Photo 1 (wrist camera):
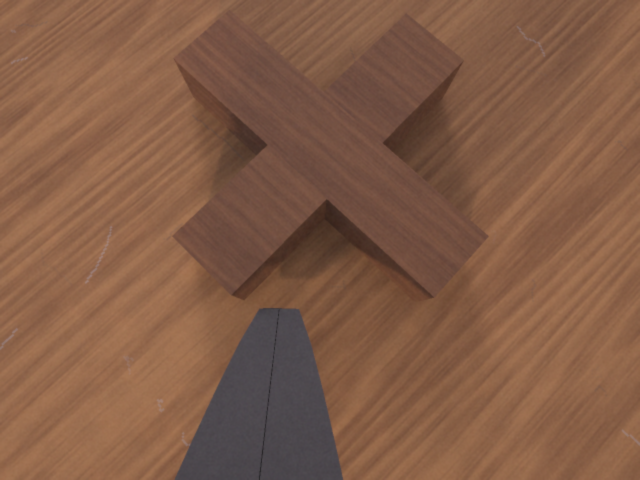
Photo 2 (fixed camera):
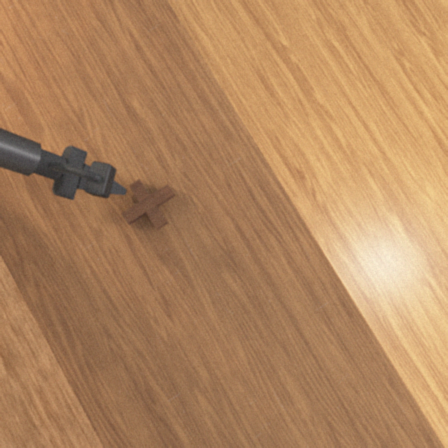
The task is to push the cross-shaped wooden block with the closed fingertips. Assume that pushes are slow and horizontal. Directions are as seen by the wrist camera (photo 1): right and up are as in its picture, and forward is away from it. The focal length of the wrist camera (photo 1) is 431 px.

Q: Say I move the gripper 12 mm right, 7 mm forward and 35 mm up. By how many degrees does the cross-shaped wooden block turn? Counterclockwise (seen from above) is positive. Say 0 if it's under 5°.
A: 0
